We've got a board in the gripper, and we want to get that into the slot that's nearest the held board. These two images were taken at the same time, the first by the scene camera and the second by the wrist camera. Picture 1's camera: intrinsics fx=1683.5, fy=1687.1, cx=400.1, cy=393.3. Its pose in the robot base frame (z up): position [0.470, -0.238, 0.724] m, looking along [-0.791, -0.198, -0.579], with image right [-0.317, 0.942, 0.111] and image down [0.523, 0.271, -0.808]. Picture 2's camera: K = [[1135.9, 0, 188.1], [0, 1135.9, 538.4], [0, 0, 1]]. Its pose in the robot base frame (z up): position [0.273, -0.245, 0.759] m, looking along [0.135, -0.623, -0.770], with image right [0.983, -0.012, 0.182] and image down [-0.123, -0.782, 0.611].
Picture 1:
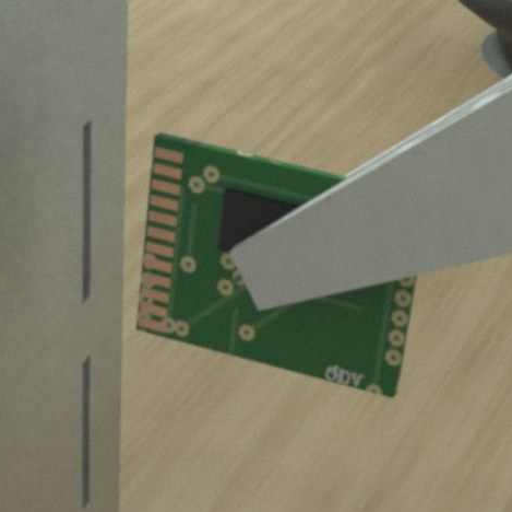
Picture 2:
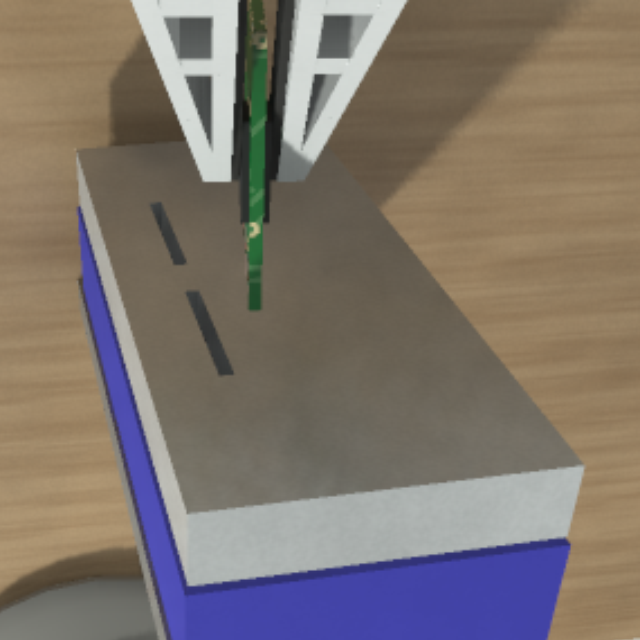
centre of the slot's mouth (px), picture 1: (86, 214)
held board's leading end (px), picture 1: (146, 233)
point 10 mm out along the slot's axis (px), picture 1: (158, 234)
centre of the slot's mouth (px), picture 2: (208, 330)
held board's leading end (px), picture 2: (251, 266)
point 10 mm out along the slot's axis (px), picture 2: (208, 266)
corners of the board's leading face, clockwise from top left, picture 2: (243, 227), (254, 227), (261, 311), (248, 311)
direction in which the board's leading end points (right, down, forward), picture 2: [0.02, 0.77, 0.64]
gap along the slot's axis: 1.1 cm
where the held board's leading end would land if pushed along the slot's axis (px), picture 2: (250, 337)
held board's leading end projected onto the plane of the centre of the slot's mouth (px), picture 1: (66, 210)

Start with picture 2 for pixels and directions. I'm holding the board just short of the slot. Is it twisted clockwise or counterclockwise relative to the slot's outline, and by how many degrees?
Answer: Clockwise, 11 degrees.

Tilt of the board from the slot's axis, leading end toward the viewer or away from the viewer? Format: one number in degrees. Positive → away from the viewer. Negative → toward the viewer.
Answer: 1

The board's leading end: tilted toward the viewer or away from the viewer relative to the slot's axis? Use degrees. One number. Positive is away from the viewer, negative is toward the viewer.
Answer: 1

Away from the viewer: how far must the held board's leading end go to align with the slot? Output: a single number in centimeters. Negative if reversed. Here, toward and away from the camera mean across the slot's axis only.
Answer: 0.2

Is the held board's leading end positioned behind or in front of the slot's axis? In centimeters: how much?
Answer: in front, 0.2 cm

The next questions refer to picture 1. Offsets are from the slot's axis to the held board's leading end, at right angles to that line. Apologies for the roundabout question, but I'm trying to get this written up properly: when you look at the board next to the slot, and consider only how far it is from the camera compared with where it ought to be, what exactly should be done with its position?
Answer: Move it farther from the camera

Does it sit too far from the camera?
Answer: No.
